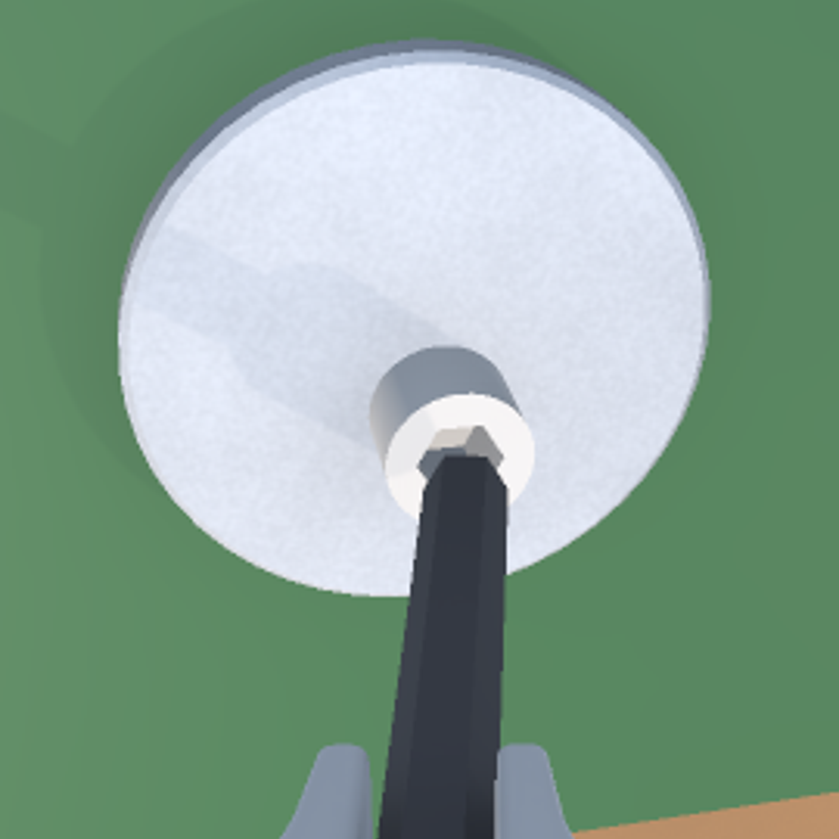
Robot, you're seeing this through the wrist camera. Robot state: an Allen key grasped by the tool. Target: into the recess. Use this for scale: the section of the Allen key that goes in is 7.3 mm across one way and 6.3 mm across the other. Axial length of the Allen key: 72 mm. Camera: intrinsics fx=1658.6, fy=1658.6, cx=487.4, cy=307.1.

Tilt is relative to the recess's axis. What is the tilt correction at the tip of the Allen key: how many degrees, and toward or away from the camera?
7° toward the camera
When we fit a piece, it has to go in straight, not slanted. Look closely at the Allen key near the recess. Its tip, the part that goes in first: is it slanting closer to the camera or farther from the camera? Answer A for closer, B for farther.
B
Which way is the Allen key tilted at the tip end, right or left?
Right
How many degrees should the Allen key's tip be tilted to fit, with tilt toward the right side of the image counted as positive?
-12°
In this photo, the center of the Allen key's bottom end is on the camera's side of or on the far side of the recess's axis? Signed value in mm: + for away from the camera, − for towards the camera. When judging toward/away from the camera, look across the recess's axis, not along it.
+1
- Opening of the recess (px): [460, 461]
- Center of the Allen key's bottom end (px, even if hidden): [466, 486]
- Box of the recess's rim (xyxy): [419, 425, 501, 497]
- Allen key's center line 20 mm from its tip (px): [455, 611]
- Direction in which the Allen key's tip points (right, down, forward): [0.03, -0.37, 0.93]
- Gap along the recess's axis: 3 mm
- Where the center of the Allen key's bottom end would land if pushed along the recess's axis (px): [458, 468]
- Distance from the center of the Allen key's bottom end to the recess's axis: 1 mm
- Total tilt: 14 degrees
